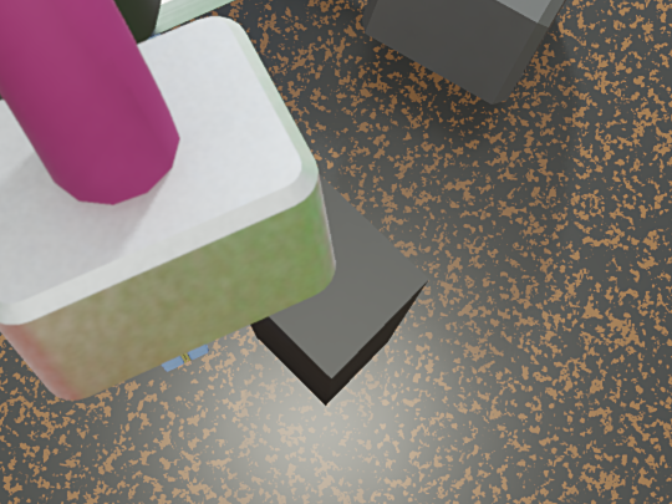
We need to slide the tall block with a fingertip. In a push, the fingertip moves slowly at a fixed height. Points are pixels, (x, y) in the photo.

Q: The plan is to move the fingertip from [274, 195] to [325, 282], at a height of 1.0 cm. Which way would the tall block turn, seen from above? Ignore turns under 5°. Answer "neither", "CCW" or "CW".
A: CW
